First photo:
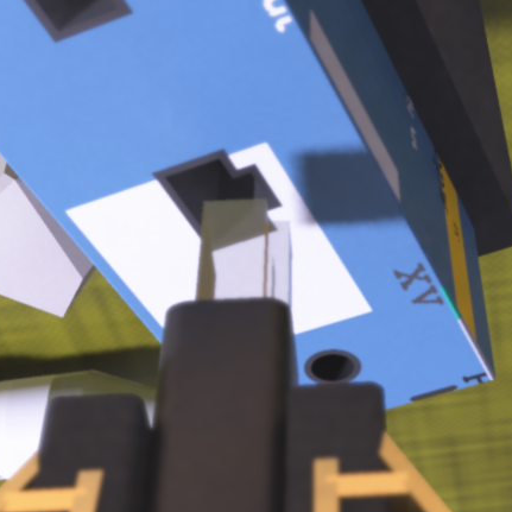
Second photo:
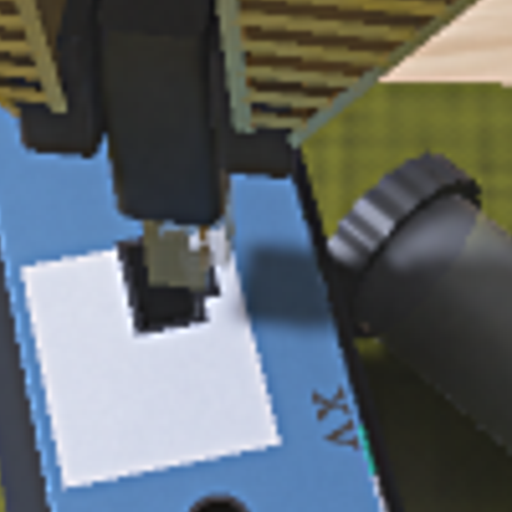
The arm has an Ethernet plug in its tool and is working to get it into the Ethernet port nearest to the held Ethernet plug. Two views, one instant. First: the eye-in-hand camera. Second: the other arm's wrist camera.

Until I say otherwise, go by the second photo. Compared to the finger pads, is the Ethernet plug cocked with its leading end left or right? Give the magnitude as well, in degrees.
0 degrees
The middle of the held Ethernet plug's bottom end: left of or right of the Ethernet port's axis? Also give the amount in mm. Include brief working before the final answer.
Leading end at (185, 246), Ethernet port at (161, 281)
Gap along the axis ≈ 6.7 mm
Pushed straight in, it lands at (188, 277)
Its miss has a component of 27.3 px right
Scale that way ≈ 8.3 px/mm
Offset = 27.3 / 8.3 = 3.3 mm
Answer: 3.3 mm right
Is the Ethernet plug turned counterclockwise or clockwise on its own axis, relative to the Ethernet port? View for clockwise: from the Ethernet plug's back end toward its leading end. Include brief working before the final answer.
Across its leading end, its midline runs from (148, 242) to (222, 250)
Matched to the Ethernet port, that would run from (148, 253) to (222, 239)
So it's rolled about 21° clockwise
Answer: Clockwise
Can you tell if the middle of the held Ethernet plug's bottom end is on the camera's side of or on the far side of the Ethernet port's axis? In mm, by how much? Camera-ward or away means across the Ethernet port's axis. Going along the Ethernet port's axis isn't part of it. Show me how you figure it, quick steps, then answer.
The second photo: leading end at (185, 246), Ethernet port at (161, 281)
The first photo: leading end at (240, 236), Ethernet port at (216, 202)
Let g be the gap along the axis, d the offset away from the second photo's camera, and s the offset to the right in the second photo
s ≈ 3.3 mm
In the second photo it looks 3.8 mm out along the axis: 0.54 g + 0.84 d - 0.01 s = 3.8
In the first photo it looks 3.5 mm out along the axis: 0.69 g - 0.65 d - 0.3 s = 3.5
Solving: g = 6.7 mm, d = 0.2 mm
Answer: 0.2 mm to the far side
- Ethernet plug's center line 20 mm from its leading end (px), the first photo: (232, 384)
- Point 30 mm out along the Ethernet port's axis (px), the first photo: (198, 420)
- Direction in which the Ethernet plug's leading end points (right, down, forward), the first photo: [-0.05, -0.68, 0.73]
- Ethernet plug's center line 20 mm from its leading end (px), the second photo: (175, 145)
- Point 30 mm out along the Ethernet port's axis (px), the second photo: (143, 131)
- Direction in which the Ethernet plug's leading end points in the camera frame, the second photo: [0.02, 0.49, 0.87]
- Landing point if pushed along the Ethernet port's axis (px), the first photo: (243, 194)
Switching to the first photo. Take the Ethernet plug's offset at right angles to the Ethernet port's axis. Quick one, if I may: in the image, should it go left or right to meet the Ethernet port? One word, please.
left
